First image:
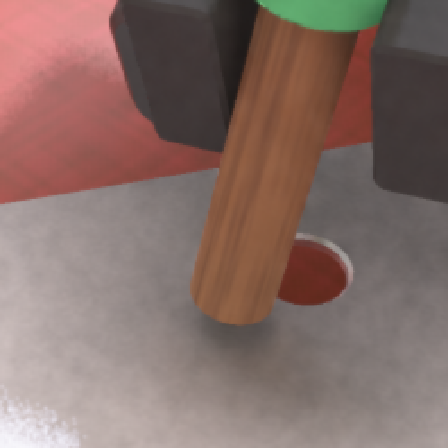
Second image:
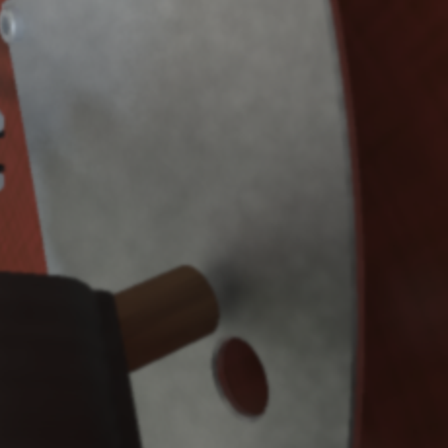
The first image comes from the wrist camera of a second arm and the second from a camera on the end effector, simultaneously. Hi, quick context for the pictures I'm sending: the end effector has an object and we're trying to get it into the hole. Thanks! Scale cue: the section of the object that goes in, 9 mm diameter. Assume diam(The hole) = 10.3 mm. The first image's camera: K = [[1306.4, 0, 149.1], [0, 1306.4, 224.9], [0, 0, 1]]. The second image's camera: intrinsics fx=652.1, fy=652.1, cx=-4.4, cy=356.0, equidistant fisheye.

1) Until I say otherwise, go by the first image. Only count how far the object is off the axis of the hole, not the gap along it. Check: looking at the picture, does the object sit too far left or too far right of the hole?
Too far left

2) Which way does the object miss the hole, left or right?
left

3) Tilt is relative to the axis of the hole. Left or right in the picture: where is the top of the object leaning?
Right

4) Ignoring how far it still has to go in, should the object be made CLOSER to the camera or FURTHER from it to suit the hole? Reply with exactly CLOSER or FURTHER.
FURTHER

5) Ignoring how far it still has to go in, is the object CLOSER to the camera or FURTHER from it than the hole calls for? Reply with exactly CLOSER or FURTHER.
CLOSER

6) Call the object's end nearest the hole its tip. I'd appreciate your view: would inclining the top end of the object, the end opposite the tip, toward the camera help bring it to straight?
Yes

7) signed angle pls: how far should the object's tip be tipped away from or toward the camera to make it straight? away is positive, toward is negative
+4°
